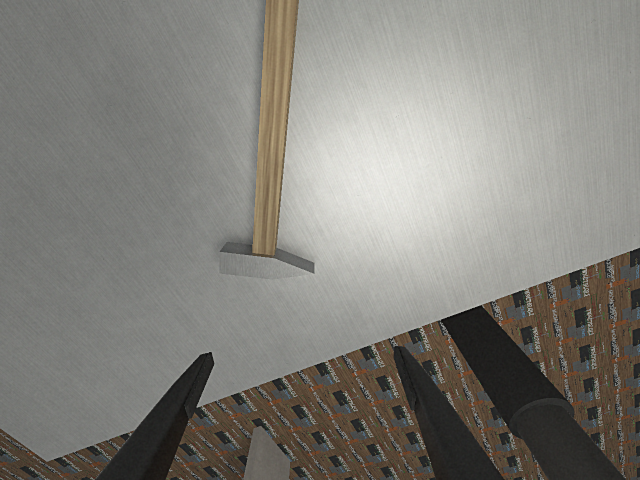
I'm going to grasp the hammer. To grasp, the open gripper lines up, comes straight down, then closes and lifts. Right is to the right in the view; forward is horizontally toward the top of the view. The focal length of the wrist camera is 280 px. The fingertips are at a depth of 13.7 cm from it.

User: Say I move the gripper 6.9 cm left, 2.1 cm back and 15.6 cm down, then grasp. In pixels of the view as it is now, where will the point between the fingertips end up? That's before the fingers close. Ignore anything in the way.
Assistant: (243, 254)

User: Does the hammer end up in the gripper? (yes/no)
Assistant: no
